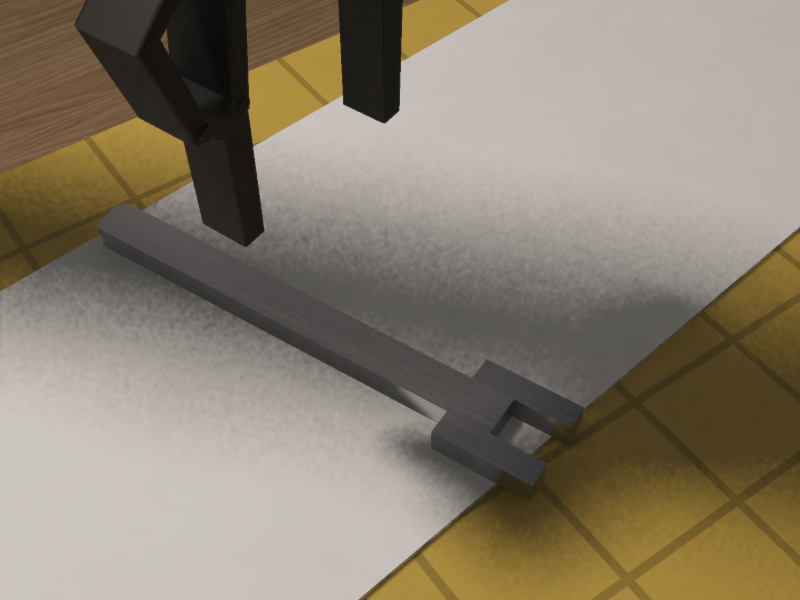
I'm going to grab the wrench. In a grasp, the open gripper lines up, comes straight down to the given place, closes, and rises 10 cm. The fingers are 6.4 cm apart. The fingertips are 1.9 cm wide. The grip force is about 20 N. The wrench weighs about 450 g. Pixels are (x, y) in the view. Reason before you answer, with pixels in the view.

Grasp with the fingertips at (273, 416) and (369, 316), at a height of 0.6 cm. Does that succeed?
Way in: clear.
The fingers overlap it by 0.6 cm from their tips.
Width at the pads: 1.9 cm
Once gripped, the pads press on it head-on.
Weight: about 450 g
Center of mass: (335, 338), 0.5 cm horizontally from the middle of where it's gripped
The pads can hold that.
Answer: Yes.
